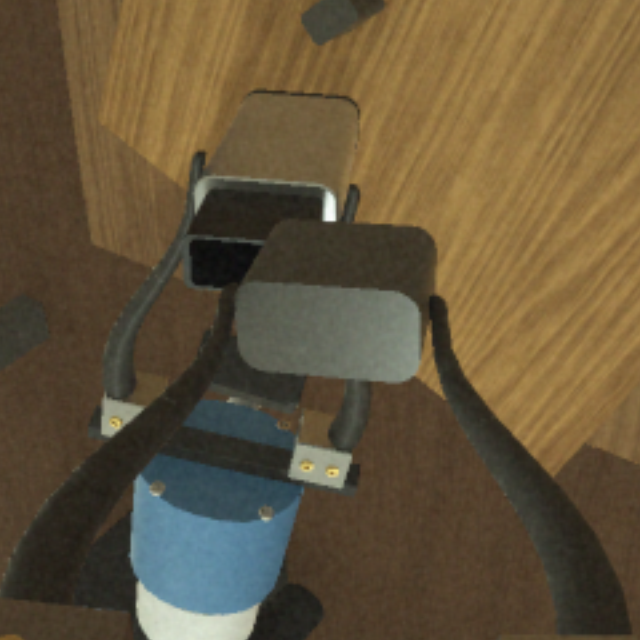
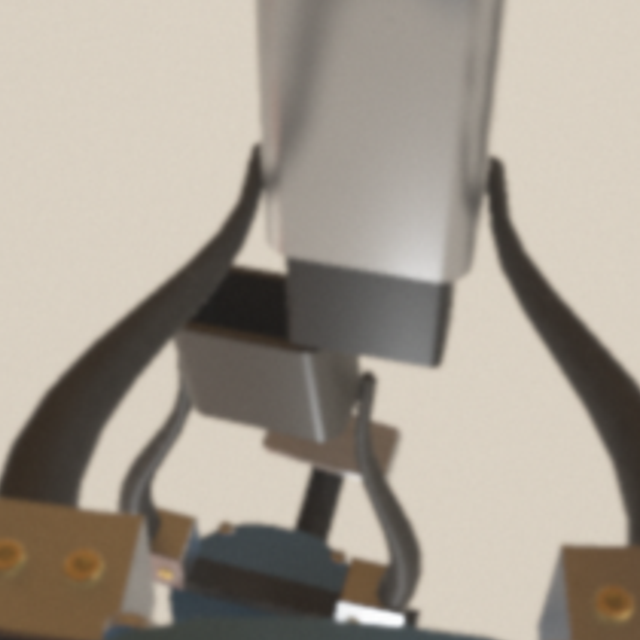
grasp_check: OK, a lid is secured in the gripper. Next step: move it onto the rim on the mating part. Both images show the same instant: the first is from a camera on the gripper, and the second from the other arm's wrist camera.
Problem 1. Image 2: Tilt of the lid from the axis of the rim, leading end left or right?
left
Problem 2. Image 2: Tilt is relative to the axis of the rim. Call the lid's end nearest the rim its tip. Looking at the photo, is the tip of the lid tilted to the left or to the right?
To the left.
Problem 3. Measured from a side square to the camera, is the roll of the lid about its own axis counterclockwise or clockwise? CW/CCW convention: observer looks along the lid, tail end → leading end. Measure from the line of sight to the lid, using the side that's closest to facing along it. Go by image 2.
counterclockwise
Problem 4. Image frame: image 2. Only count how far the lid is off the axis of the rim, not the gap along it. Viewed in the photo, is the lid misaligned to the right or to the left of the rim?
Left
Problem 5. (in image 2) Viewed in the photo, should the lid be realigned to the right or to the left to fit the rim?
Right
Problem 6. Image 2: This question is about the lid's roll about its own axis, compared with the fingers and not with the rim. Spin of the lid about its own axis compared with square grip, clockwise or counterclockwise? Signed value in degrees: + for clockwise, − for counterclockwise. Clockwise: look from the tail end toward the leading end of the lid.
-5.2
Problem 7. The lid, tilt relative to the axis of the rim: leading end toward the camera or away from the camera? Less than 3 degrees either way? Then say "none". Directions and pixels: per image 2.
none
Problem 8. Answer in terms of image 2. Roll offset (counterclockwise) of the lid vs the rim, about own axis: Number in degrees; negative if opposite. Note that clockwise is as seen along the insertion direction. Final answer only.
5.2
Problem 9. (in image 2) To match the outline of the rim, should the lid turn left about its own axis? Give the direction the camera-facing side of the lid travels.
no
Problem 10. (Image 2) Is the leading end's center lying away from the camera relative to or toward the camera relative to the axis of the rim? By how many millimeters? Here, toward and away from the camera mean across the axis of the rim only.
away, 12 mm
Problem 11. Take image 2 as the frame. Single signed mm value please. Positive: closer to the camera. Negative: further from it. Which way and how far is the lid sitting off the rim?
-12
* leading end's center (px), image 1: (353, 264)
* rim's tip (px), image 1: (246, 266)
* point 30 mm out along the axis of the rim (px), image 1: (218, 343)
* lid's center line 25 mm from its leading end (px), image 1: (328, 328)
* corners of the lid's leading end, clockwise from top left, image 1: (269, 217), (437, 226), (435, 311), (275, 299)
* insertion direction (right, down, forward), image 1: [0.11, -0.55, 0.83]
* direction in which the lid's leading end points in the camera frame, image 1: [0.21, -0.54, 0.82]
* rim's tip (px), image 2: (370, 329)
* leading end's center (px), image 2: (257, 304)
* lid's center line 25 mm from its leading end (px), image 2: (275, 388)
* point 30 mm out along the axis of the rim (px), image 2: (366, 428)
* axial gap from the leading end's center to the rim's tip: 5 mm
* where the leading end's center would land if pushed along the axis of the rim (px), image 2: (256, 285)
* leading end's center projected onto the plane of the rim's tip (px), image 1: (355, 252)
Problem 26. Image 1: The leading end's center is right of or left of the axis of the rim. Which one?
right
